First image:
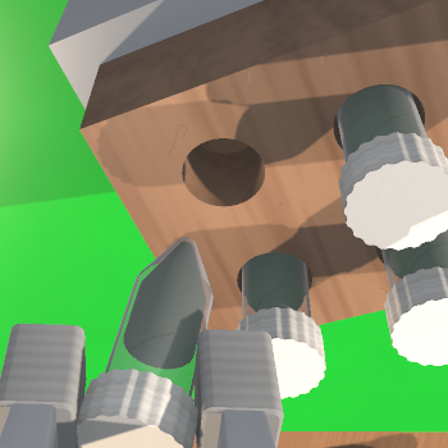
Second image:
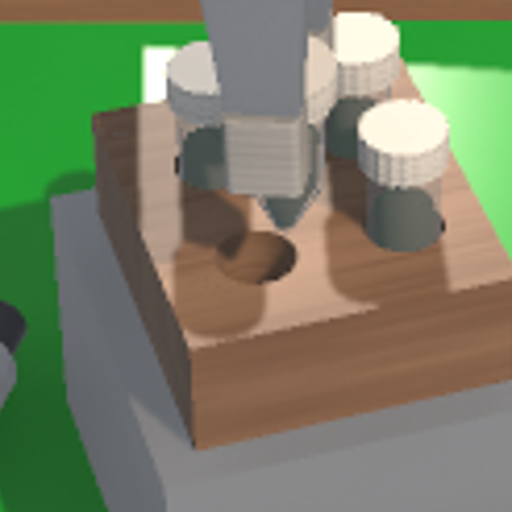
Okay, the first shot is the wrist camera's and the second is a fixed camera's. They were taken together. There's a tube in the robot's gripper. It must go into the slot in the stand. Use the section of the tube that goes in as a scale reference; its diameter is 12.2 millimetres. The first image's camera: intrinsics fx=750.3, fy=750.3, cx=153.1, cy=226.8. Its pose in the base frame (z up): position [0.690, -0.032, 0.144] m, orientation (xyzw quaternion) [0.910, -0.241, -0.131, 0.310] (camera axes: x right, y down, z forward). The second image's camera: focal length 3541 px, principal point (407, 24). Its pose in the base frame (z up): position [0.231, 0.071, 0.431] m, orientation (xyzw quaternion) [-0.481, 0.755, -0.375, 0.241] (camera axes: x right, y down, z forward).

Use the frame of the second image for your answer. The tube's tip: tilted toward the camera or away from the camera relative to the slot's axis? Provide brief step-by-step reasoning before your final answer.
Tip at (284, 226)
10 mm back along its center line: (285, 185)
If it were straight, that would be at (283, 179)
The difference has a component of 5.4 px toward the camera
At about 3.87 px/mm, that's 5.4 / 3.87 = 1.4 mm
Its tail end leans asin(1.4 / 10) = 8° that way, so its tip points away from the camera
Answer: Away
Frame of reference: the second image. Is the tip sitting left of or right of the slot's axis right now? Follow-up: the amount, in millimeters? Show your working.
Tip at (284, 226), slot at (256, 257)
Gap along the axis ≈ 12.0 mm
Pushed straight in, it lands at (286, 280)
Its miss has a component of 29.1 px right
Scale that way ≈ 5.95 px/mm
Offset = 29.1 / 5.95 = 4.9 mm
Answer: Right, 4.9 mm
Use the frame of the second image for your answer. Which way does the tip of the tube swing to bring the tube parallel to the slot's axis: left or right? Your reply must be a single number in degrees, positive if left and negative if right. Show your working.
Tip at (284, 226)
10 mm back along its center line: (285, 185)
If it were straight, that would be at (283, 179)
The difference has a component of 2.3 px right
At about 6.11 px/mm, that's 2.3 / 6.11 = 0.4 mm
Its tail end leans asin(0.4 / 10) = 2° that way, so its tip points left
Answer: -2
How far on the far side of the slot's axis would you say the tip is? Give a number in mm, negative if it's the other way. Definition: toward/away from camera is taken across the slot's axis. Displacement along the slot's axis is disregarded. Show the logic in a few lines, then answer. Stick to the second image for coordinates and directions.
The second image: tip at (284, 226), slot at (256, 257)
The first image: tip at (186, 243), slot at (223, 173)
Let g be the gap along the axis, d the offset away from the second image's camera, and s the offset to the right in the second image
s ≈ 4.9 mm
In the second image it looks 5.0 mm out along the axis: 0.76 g + 0.65 d = 5.0
In the first image it looks -5.6 mm across the axis (right is positive): 0.99 d + 0.13 s = -5.6
Solving: g = 12.0 mm, d = -6.3 mm
Answer: -6.3
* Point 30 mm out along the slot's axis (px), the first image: (219, 297)
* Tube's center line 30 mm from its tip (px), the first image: (144, 395)
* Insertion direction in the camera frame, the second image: [0.00, 0.80, 0.60]
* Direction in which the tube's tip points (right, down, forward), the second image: [-0.04, 0.71, 0.71]
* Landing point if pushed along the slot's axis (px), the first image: (190, 199)
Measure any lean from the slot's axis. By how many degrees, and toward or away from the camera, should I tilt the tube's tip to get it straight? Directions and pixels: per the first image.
3 degrees, away from the camera.
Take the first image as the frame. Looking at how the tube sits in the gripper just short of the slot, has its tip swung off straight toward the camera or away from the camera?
Its tip has swung 3° toward the camera.
